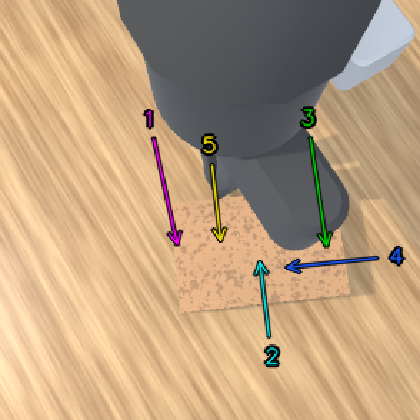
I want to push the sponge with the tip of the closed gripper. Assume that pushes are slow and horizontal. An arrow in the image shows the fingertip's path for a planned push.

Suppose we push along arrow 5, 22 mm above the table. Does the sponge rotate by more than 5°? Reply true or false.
true
